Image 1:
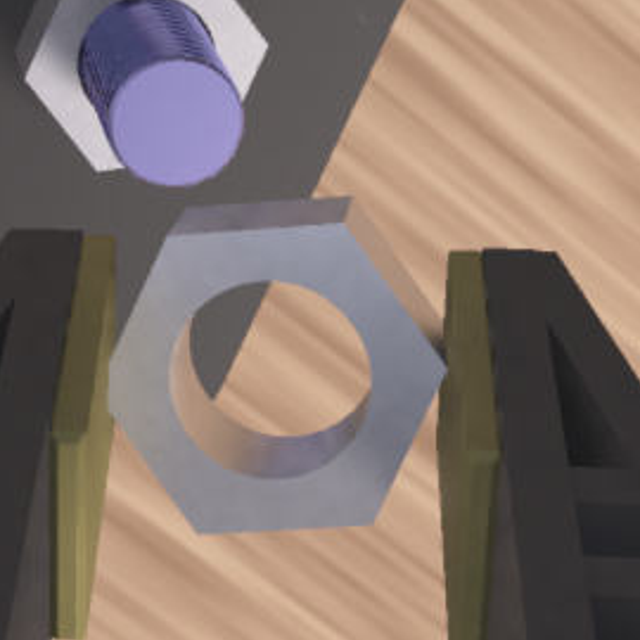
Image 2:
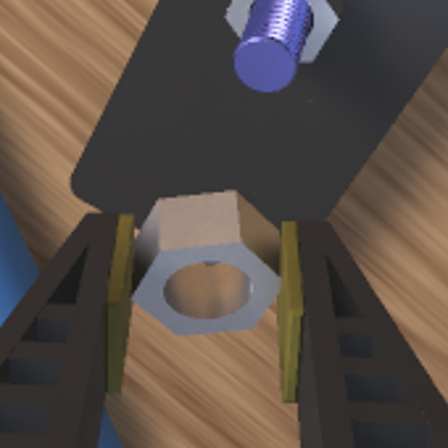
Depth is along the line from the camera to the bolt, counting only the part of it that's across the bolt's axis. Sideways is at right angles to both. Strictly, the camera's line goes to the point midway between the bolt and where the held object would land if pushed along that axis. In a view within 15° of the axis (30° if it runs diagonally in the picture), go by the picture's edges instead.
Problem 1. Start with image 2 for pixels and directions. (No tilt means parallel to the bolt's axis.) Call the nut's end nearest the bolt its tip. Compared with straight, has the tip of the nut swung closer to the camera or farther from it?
closer
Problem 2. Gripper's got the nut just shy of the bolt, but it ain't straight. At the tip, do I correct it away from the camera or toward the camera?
Away
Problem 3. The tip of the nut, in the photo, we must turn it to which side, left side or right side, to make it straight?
right
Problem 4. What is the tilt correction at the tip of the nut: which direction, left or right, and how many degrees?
Right, 17°
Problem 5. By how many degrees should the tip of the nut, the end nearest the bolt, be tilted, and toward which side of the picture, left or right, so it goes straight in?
17° to the right
